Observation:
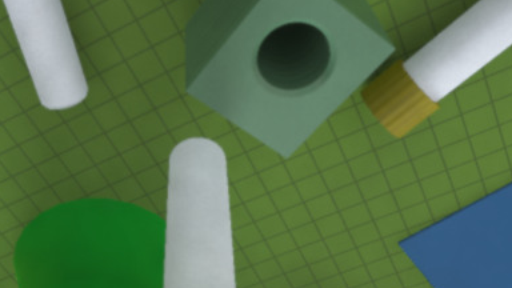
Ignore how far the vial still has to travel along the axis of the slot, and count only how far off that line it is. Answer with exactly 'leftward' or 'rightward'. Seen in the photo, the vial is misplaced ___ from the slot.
leftward
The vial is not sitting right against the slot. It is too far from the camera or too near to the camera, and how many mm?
Too far from the camera, by 21.1 mm.
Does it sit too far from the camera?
Yes.
